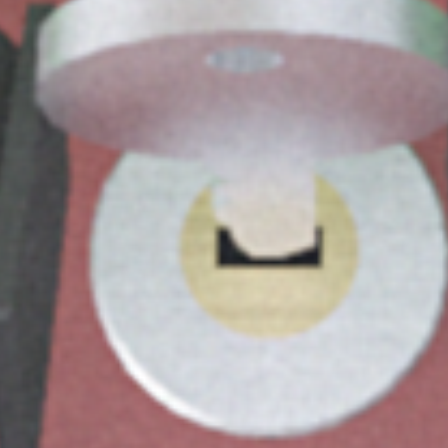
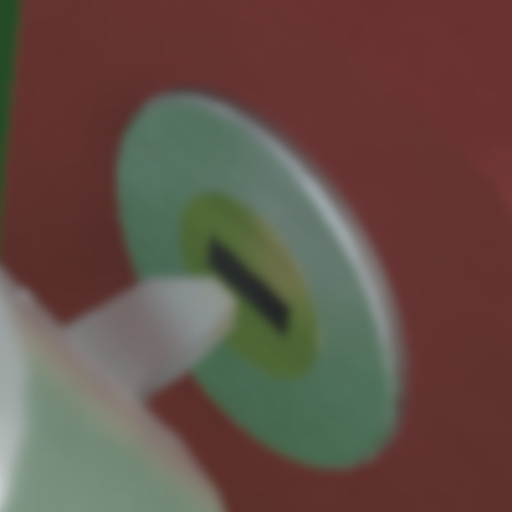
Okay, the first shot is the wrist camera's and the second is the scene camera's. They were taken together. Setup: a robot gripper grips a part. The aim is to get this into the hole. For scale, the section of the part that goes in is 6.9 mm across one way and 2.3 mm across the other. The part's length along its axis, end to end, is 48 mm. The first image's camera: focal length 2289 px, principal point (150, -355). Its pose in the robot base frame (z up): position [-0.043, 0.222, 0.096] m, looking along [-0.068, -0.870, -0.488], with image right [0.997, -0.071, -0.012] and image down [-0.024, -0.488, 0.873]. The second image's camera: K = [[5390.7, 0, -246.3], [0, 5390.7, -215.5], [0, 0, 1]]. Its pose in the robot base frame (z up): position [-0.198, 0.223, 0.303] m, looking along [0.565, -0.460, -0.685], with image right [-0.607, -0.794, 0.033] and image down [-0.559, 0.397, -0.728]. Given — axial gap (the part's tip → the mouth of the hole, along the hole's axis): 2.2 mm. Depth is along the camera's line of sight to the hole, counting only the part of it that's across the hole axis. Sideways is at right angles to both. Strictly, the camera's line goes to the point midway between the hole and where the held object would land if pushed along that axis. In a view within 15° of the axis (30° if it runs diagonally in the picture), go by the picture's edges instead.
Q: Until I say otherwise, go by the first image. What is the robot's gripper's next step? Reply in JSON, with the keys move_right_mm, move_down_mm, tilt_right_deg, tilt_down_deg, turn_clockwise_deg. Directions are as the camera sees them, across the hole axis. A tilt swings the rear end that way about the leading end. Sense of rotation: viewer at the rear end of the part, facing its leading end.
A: {"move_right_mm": 0.1, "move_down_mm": 0.1, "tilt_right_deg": 0, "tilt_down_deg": 0, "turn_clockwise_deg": 0}
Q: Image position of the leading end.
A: (266, 238)
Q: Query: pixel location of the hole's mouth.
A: (268, 248)
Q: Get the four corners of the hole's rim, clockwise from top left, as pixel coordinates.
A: (215, 227), (322, 226), (323, 269), (215, 269)
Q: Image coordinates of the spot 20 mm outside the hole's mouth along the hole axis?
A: (260, 167)
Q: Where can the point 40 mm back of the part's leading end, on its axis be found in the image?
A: (246, 48)
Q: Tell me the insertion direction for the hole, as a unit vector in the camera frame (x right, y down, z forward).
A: [0.07, 0.49, 0.87]
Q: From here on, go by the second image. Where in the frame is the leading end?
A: (223, 303)
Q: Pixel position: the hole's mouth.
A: (248, 285)
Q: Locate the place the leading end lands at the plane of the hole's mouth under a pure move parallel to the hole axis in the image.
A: (249, 287)
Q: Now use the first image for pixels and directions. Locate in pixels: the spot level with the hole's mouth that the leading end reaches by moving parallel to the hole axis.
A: (267, 246)
